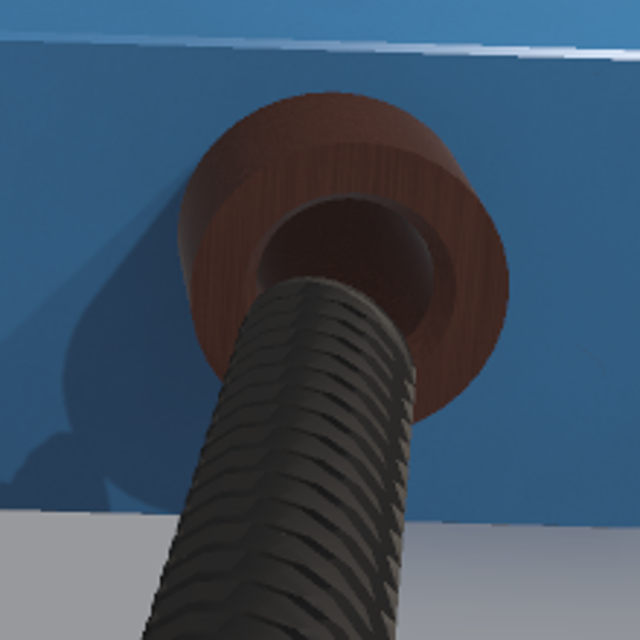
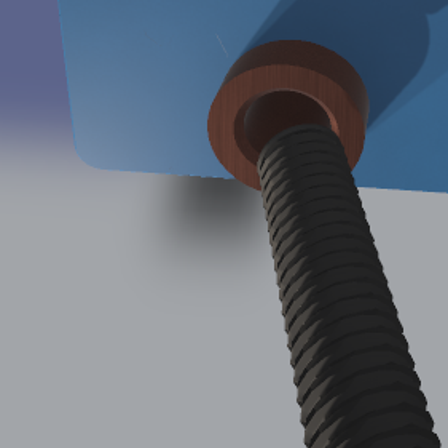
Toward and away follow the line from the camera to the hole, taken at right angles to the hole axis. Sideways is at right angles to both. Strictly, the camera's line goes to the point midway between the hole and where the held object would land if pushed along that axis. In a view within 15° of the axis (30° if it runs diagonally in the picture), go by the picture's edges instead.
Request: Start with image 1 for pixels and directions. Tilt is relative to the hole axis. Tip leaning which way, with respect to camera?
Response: Away from the camera.
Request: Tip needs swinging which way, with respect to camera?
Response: Toward the camera.
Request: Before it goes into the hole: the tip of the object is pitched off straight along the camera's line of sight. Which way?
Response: Away from the lens
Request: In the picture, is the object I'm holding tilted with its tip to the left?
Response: No
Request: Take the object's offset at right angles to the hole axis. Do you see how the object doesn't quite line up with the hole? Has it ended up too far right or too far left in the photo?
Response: It's ended up too far left.
